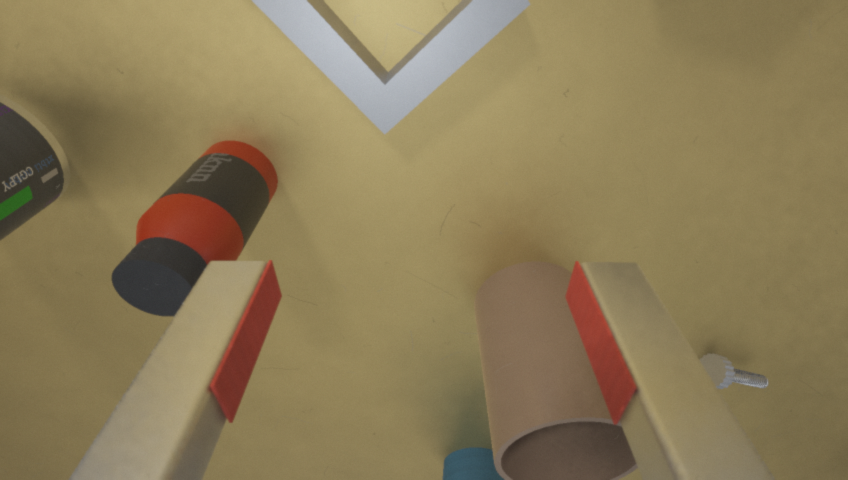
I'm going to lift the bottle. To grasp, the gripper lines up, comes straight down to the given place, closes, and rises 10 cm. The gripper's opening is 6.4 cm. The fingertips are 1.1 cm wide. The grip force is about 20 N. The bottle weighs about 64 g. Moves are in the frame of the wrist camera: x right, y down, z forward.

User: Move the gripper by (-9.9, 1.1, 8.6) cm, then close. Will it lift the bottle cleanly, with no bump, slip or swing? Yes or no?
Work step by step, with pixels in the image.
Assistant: Open fingertips: (116, 286) and (266, 286)
Their height above the table: 6.7 cm
Way in: clear.
The fingers overlap it by 2.1 cm from their tips.
They meet a corner or a slope.
That's too steep for friction to hold.
Answer: No
